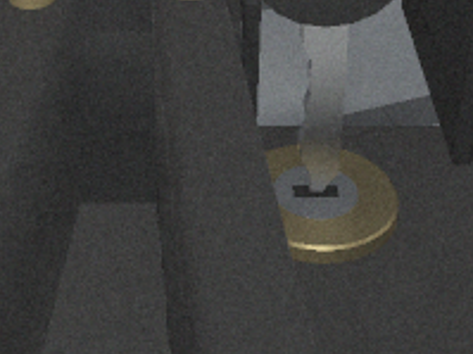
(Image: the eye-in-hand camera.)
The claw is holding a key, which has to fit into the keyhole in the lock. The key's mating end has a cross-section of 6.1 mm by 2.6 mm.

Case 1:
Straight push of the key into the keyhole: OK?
Yes. It's lined up and straight, so push it straight in.
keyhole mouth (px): (315, 191)
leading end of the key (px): (315, 185)
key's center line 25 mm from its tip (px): (323, 32)
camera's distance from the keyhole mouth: 15.4 cm
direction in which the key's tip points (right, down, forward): [0.00, 0.92, 0.40]
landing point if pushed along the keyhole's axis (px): (314, 191)
